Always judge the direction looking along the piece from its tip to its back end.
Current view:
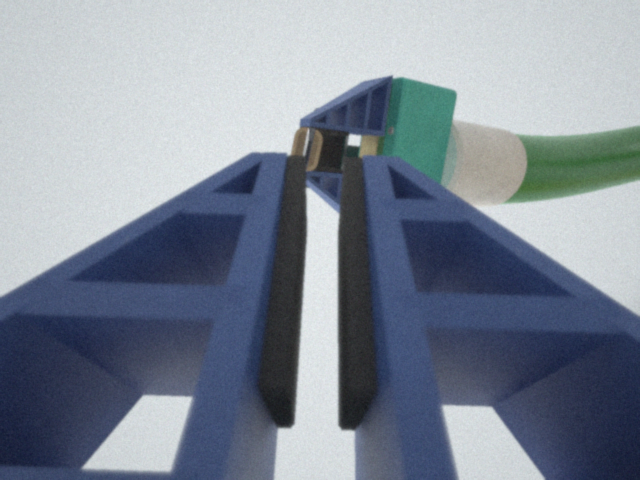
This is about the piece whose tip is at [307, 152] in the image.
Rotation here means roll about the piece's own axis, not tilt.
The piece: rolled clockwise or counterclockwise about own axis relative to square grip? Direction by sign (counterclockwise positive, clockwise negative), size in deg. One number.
-7
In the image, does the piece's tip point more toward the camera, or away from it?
Toward
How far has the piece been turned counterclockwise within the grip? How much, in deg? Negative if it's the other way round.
-7
